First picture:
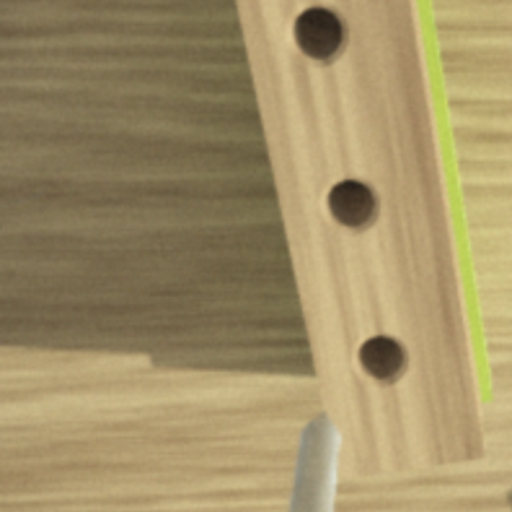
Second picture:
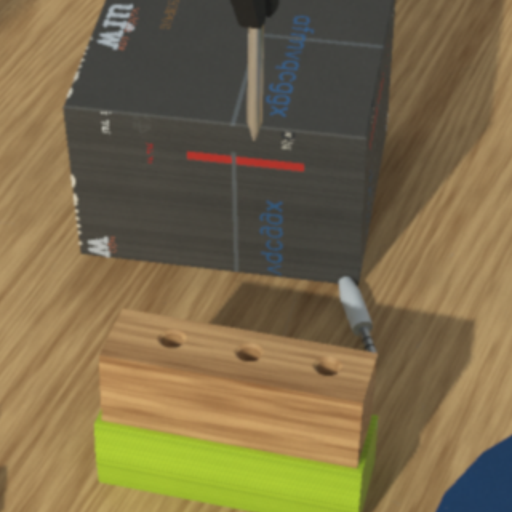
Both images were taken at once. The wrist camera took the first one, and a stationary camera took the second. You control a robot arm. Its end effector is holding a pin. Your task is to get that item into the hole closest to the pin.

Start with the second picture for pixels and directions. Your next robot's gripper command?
It's lined up and straight, so slide it straight in.
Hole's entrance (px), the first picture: (350, 205)
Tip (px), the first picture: (323, 413)
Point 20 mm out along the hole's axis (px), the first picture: (344, 248)
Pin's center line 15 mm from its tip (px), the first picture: (315, 477)
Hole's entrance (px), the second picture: (249, 352)
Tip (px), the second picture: (254, 140)
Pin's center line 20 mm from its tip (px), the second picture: (255, 74)
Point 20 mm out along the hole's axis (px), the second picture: (250, 299)
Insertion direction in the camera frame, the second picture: [-0.03, 0.77, 0.64]
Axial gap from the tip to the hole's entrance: 73.6 mm
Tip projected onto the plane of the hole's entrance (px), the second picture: (247, 352)
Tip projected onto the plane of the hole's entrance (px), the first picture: (350, 208)
